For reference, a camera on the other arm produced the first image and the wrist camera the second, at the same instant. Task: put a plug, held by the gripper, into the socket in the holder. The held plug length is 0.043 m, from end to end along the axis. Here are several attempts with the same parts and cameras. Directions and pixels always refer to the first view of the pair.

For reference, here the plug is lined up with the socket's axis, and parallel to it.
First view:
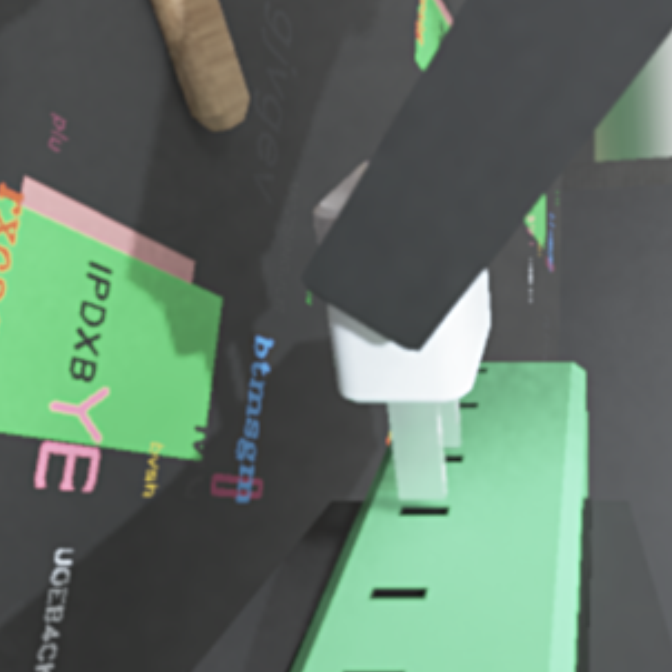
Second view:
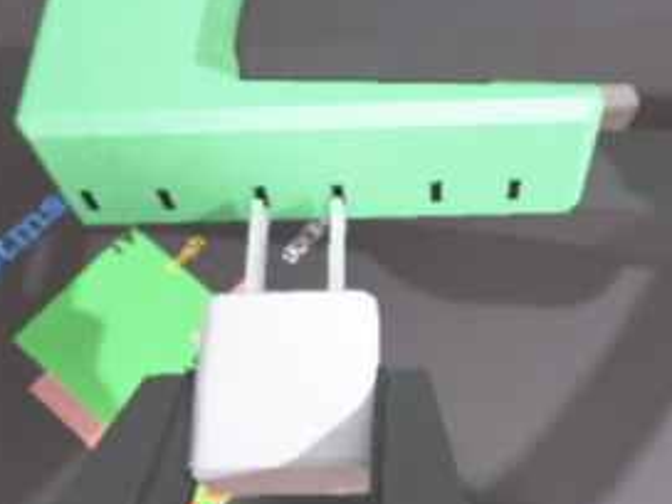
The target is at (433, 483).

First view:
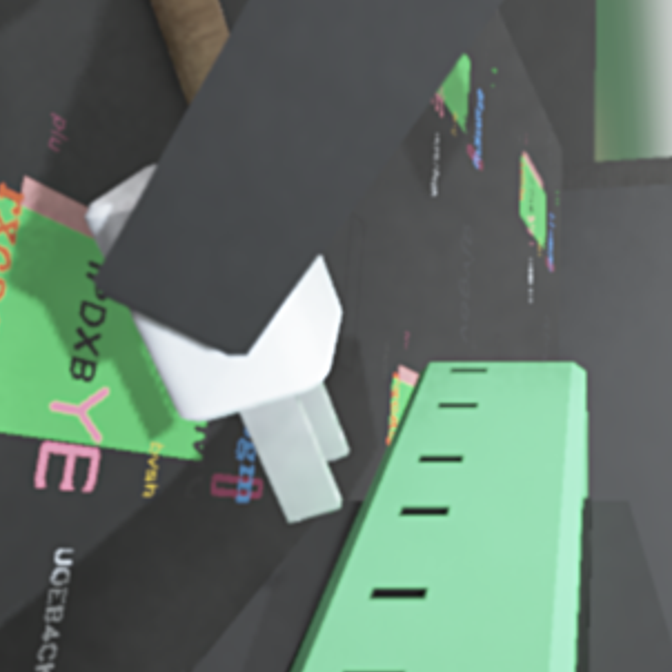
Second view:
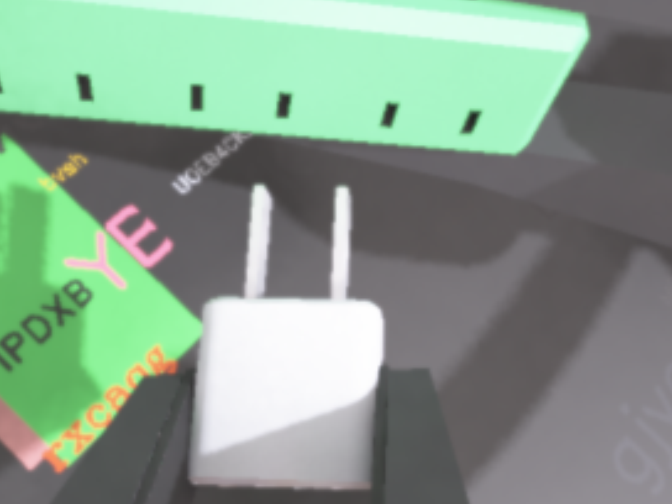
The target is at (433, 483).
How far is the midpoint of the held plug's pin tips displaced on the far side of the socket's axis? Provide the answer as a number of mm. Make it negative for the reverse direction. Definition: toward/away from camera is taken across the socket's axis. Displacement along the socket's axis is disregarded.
-6.5
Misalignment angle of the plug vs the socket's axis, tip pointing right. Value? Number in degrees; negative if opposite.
11
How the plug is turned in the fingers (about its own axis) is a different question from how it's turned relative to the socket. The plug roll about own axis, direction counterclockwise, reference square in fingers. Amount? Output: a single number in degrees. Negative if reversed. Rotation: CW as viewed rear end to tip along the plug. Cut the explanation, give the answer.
0
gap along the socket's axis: 7.5 mm

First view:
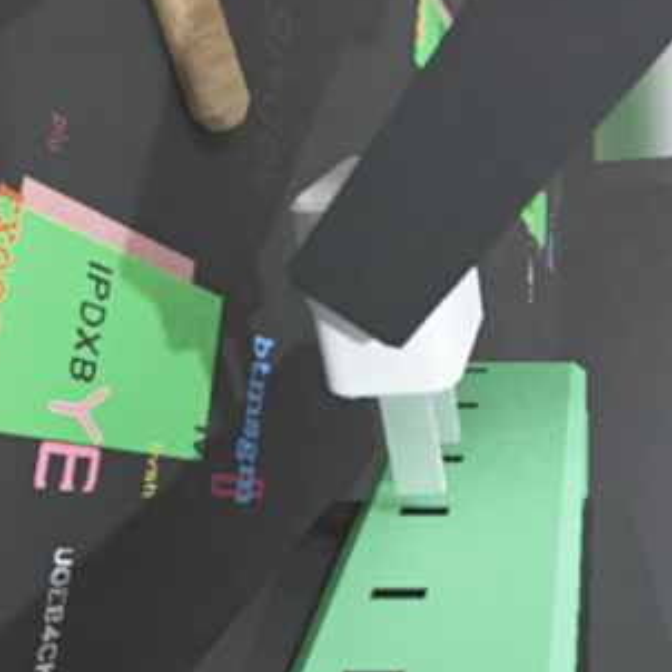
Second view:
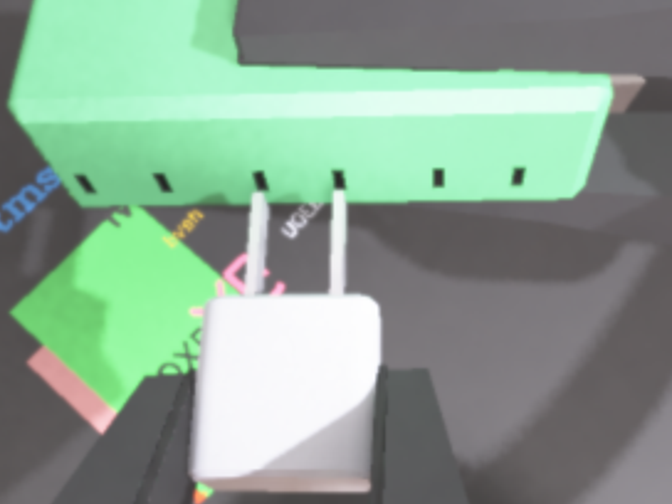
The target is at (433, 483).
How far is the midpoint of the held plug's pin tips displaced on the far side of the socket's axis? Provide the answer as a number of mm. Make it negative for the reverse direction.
-0.2
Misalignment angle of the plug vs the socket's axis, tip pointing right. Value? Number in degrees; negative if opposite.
3
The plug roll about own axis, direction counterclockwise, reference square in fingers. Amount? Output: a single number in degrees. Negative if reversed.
-1
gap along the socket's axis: 3.2 mm

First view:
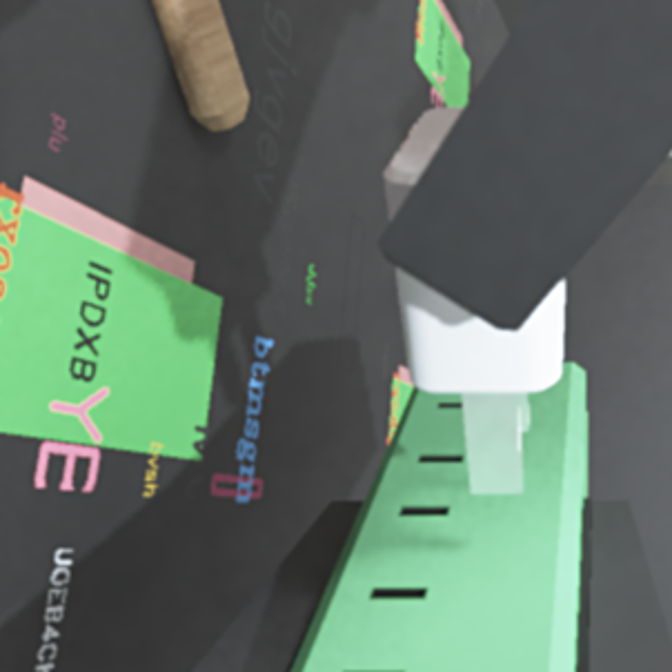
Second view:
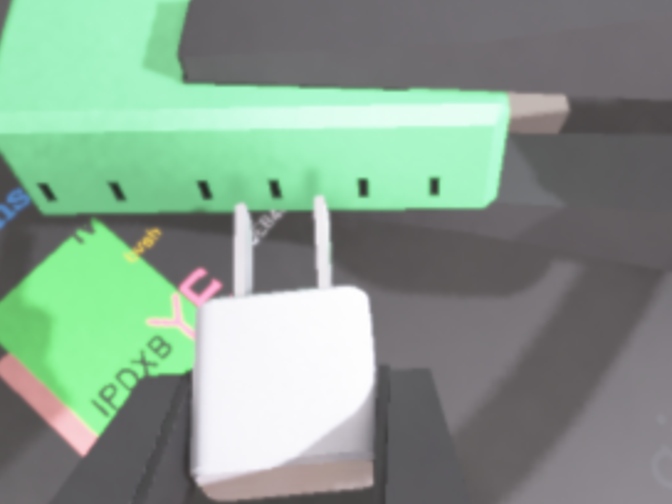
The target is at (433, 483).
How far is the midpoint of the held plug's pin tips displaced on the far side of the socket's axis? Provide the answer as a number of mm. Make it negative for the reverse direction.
-11.6
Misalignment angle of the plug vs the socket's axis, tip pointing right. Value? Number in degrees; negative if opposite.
1
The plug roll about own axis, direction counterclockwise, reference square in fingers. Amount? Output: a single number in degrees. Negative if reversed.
0
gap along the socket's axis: 10.7 mm

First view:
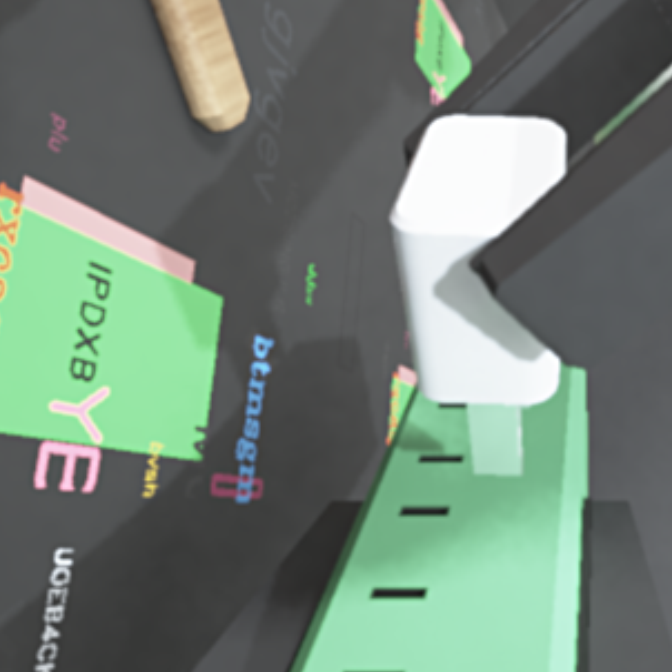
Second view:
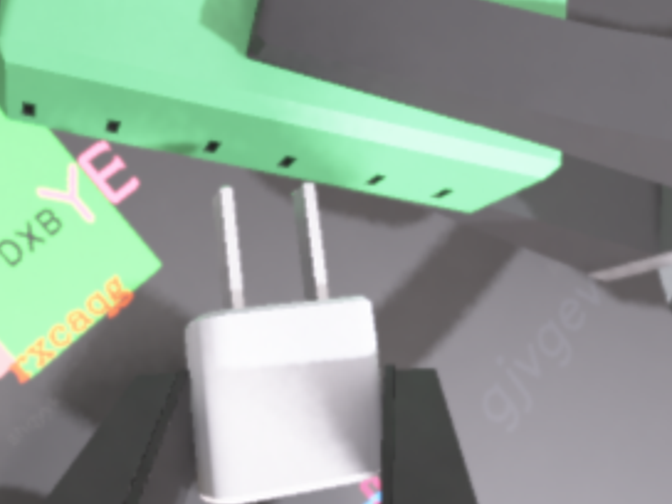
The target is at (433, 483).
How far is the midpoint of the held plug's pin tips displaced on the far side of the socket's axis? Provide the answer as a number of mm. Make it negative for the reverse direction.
-2.7
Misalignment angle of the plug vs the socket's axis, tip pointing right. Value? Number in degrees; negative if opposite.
1
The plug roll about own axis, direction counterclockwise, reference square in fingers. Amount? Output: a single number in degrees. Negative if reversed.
-24
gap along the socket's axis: 8.4 mm
